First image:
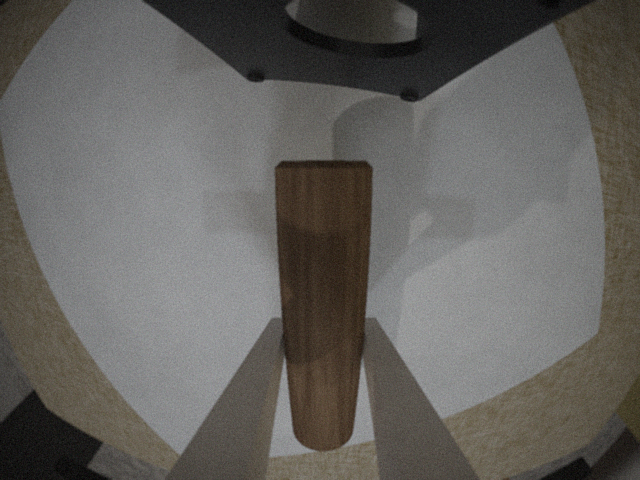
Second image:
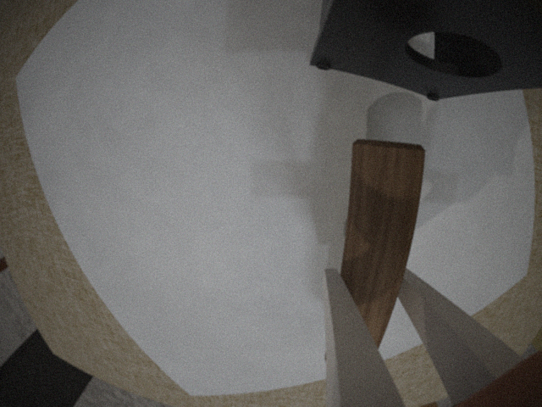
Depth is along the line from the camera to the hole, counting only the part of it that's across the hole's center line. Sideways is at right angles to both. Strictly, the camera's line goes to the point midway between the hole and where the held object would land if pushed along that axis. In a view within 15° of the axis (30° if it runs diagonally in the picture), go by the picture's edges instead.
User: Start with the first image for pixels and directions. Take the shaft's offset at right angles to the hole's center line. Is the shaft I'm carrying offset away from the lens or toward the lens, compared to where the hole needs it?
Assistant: It's offset away from the lens.

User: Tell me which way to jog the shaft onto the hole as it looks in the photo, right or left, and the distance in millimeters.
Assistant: Right, 3 millimeters

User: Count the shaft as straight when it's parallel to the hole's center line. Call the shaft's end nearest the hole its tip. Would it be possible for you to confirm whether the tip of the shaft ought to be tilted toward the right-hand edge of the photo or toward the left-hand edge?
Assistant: It ought to be tilted toward the right-hand edge.

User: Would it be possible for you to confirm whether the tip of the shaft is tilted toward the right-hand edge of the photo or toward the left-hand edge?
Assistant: It is tilted toward the left-hand edge.

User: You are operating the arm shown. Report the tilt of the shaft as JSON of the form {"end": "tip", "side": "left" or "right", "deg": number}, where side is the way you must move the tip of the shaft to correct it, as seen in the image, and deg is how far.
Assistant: {"end": "tip", "side": "right", "deg": 8}
